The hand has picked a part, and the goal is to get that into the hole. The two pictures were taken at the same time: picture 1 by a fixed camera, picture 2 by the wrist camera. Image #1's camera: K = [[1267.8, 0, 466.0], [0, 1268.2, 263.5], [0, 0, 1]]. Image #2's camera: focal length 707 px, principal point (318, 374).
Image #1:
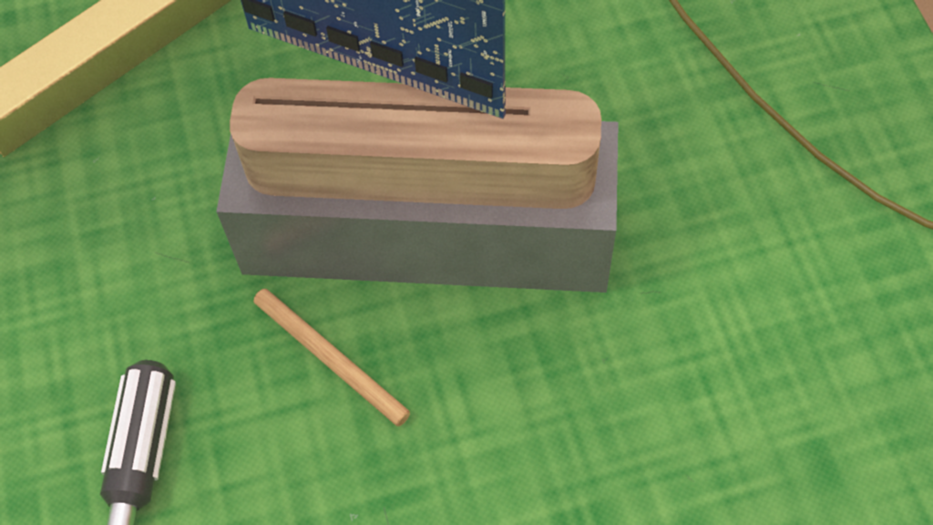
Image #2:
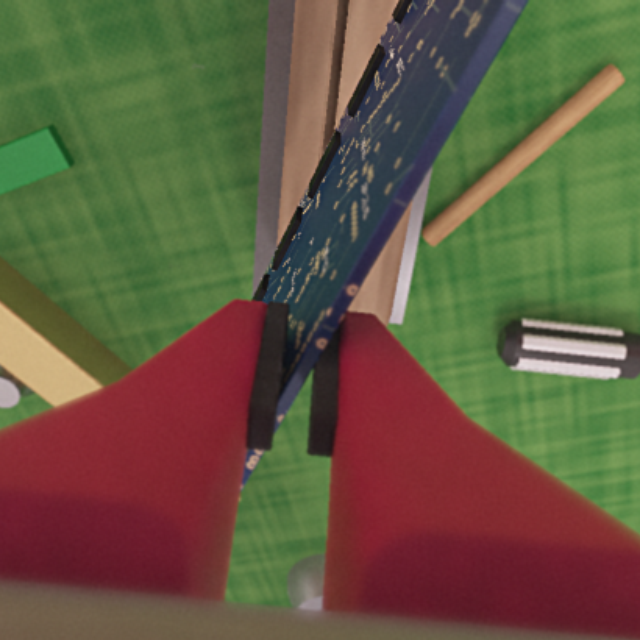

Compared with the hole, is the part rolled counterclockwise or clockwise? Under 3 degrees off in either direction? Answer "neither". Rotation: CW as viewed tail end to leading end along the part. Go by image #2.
Clockwise
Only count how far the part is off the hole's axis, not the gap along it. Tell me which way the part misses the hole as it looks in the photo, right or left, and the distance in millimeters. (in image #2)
Left, 1.5 millimeters
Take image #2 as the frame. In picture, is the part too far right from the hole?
No
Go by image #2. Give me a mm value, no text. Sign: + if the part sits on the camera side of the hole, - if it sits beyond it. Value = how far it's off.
-3.8
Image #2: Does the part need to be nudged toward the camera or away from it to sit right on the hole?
Toward it
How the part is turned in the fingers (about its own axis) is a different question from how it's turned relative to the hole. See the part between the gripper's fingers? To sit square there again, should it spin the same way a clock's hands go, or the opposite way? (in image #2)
It should spin the opposite way to a clock's hands, by 20°.
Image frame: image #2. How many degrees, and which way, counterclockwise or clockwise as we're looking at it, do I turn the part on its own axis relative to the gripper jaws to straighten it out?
20 degrees counterclockwise
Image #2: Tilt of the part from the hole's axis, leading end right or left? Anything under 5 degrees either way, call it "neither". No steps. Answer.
neither
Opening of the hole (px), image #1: (390, 105)
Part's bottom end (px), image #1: (374, 71)
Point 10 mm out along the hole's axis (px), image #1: (388, 86)
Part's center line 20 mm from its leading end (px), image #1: (367, 29)
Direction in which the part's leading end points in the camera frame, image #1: [0.03, 0.46, 0.89]
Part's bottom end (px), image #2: (317, 174)
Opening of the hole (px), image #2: (329, 130)
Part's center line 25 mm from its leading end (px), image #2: (311, 229)
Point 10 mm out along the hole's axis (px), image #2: (328, 145)
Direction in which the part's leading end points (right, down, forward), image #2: [0.03, -0.56, 0.83]
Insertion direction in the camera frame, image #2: [0.03, -0.56, 0.83]
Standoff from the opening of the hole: 15.5 mm
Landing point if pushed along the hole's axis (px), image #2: (320, 149)
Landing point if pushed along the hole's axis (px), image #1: (378, 101)
